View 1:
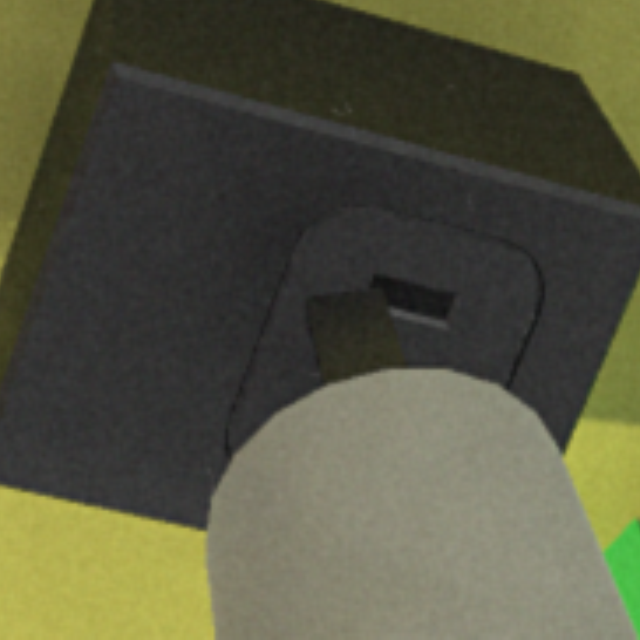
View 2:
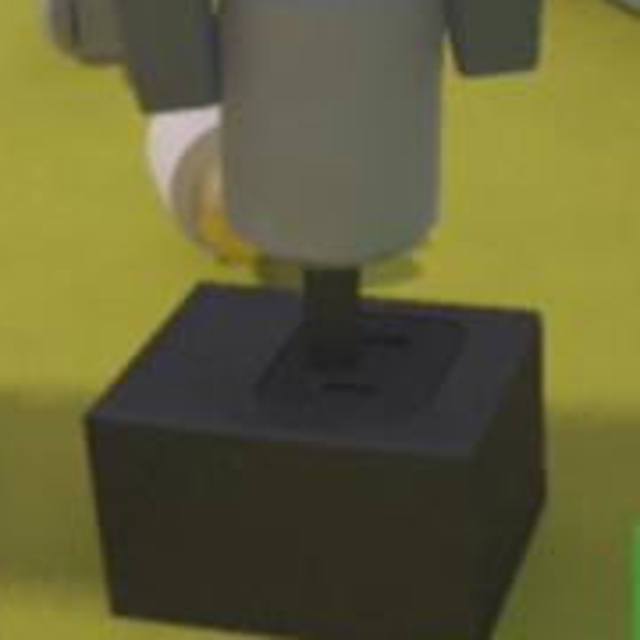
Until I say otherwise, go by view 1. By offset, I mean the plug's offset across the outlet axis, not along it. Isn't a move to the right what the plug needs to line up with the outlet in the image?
Yes

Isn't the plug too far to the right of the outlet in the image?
No

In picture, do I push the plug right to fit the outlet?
Yes

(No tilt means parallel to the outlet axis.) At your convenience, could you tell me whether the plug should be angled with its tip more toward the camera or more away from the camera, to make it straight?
Away

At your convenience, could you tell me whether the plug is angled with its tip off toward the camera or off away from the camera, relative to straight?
Toward

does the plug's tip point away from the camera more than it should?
no

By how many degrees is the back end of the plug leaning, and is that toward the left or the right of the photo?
1.7°, toward the right.

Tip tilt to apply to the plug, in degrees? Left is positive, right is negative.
-1.7°

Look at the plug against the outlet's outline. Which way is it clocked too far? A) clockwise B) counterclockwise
B

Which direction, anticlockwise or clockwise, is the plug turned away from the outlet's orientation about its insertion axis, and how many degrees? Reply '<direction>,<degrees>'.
anticlockwise,21.2

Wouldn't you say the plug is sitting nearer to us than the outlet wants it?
Yes
